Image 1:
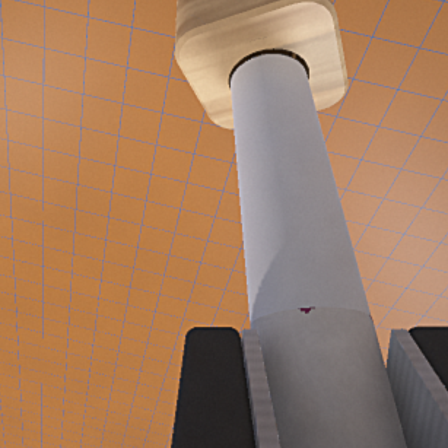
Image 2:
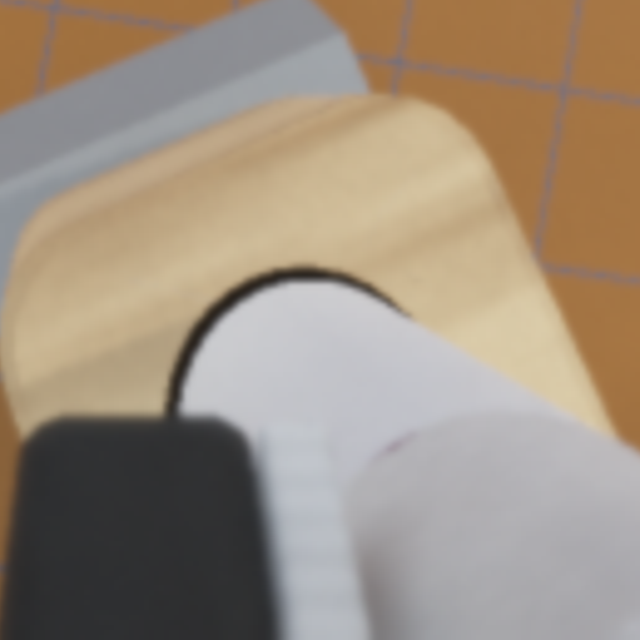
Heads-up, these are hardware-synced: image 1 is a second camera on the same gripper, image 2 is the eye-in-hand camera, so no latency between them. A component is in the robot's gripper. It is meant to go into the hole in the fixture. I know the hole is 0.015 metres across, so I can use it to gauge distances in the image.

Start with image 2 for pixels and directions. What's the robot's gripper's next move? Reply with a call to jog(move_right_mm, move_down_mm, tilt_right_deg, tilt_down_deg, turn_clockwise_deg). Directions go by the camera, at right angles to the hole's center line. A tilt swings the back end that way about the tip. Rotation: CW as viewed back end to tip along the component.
jog(-0.2, -0.2, 0, 0, 0)
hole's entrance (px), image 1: [268, 79]
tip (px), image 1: [267, 79]
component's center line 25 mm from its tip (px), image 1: [288, 200]
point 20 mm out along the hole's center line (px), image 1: [284, 171]
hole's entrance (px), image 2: [310, 426]
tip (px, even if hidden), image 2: [315, 430]
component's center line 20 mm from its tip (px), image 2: [388, 519]
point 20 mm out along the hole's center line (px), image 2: [380, 512]
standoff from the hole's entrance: 0.2 mm
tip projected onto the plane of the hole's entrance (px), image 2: [314, 430]
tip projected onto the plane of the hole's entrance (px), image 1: [267, 78]
